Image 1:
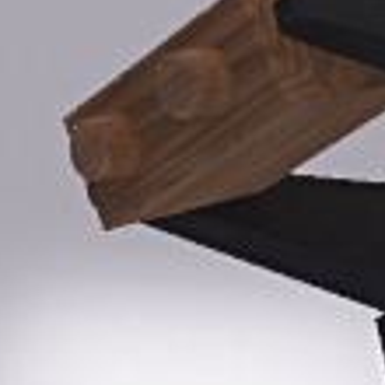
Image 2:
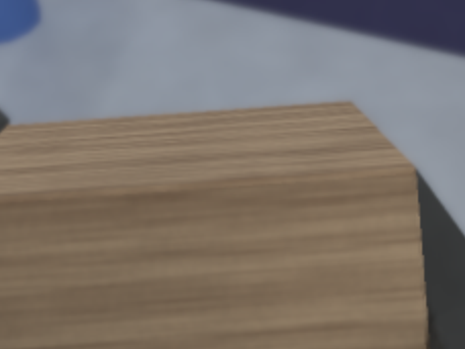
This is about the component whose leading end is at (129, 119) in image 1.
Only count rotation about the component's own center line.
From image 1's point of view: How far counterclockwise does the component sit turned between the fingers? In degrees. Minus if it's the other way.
-4

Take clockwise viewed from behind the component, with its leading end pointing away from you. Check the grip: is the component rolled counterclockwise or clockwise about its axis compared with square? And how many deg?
4° counterclockwise

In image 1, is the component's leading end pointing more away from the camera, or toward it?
toward
